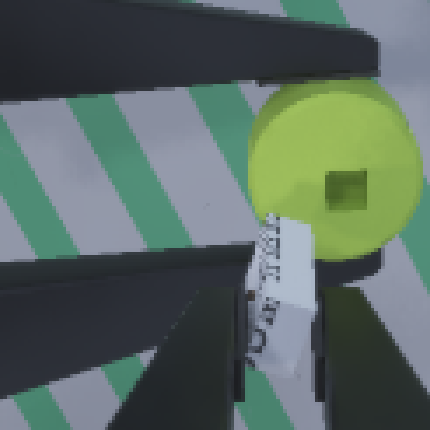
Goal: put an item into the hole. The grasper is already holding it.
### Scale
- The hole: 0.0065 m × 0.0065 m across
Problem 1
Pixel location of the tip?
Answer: [279, 236]
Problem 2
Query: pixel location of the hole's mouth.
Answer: [346, 191]
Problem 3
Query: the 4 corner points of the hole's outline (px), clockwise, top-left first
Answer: [324, 172], [366, 170], [367, 209], [326, 211]
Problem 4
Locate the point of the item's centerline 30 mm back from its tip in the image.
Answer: [278, 337]
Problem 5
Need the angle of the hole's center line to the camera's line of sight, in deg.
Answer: 19 deg
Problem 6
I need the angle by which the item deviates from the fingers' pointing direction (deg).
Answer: 0 deg
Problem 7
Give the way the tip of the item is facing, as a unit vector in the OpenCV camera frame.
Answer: [0.00, -0.44, 0.90]
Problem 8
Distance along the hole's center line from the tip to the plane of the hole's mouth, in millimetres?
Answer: 8.3 mm
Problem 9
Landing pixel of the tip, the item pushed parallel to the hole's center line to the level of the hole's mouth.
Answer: [277, 217]
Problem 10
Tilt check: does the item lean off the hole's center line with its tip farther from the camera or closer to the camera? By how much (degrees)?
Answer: Closer, 5 deg
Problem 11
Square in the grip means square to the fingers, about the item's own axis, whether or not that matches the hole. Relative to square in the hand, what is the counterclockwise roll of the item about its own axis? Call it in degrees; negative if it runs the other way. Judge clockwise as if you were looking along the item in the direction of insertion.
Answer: -17
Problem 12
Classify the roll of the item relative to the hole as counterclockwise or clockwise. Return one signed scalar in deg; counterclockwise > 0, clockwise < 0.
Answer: -20
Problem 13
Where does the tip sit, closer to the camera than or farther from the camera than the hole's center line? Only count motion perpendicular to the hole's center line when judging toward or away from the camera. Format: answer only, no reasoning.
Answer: Farther
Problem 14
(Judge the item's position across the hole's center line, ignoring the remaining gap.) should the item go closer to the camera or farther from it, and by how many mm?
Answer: closer to the camera, 2.5 mm
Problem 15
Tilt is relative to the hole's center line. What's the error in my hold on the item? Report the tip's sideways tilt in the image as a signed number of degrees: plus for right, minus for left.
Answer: 2°
